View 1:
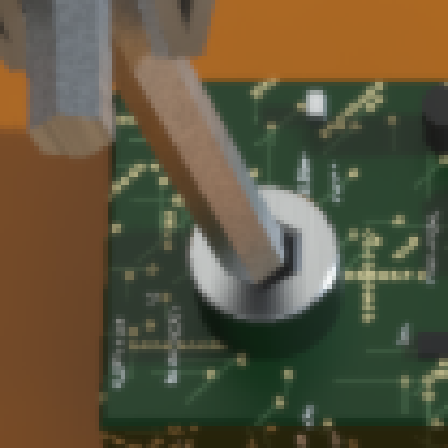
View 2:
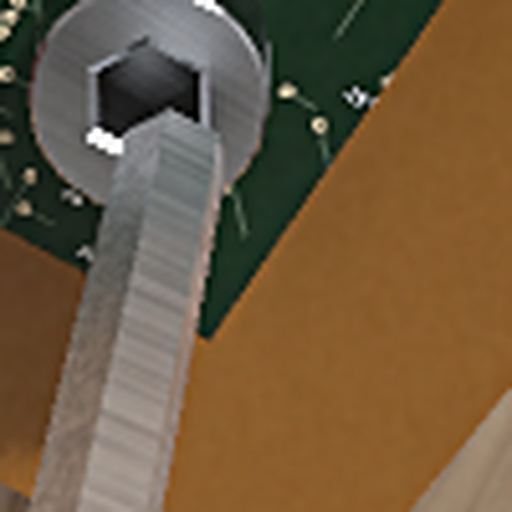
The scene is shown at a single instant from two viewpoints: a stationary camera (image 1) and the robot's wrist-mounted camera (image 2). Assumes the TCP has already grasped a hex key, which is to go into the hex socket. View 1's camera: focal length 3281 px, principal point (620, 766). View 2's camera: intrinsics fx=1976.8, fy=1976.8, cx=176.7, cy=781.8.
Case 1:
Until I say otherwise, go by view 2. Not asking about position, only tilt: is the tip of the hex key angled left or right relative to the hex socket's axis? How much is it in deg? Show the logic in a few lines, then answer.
Tip at (174, 155)
30 mm back along its center line: (123, 389)
If it were straight, that would be at (163, 338)
The difference has a component of 36.3 px left
At about 13.68 px/mm, that's 36.3 / 13.68 = 2.7 mm
Its rear end leans asin(2.7 / 30) = 5° that way, so its tip points right
Final answer: Right, 5 degrees
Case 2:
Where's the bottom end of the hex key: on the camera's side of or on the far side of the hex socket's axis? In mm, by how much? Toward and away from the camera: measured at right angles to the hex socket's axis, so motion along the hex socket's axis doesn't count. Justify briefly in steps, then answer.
View 2: tip at (174, 155), hex socket at (148, 105)
View 1: tip at (254, 255), hex socket at (262, 251)
Let g be the gap along the axis, d the offset away from view 2's camera, and s the offset to the right in view 2
s ≈ 2.5 mm
In view 2 it looks 3.6 mm out along the axis: 0.4 g + 0.92 d - 0.02 s = 3.6
In view 1 it looks -0.3 mm out along the axis: 0.47 g - 0.24 d - 0.85 s = -0.3
Solving: g = 4.8 mm, d = 1.9 mm
Final answer: Far side, 1.9 mm
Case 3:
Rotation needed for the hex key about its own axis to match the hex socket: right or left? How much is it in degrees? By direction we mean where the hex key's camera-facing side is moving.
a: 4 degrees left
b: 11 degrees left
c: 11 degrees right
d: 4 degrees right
d
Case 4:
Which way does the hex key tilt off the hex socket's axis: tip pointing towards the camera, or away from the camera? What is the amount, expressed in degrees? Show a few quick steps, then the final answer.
If it were straight, the hex key would be seen about 25° from end-on
It's seen about 34° from end-on
Its rear end leans 34 - 25 = 9° away from the camera, so its tip points towards the camera
Final answer: Towards, 9 degrees
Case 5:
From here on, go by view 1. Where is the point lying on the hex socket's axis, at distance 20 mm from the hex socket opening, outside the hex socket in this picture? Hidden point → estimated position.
(249, 178)
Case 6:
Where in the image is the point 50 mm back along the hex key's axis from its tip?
(143, 57)
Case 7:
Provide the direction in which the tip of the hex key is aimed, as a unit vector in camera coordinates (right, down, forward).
[0.16, 0.33, 0.93]
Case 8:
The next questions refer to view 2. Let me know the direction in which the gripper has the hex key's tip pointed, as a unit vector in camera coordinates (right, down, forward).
[0.13, -0.77, 0.62]
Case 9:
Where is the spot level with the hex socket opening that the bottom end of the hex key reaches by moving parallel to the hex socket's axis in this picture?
(176, 129)
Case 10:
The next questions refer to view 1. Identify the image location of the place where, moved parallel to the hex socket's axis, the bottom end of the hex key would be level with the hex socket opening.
(257, 272)
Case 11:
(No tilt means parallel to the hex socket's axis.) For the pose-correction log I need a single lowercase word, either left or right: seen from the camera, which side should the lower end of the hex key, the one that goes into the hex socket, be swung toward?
left
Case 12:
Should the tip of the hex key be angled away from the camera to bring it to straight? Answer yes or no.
yes
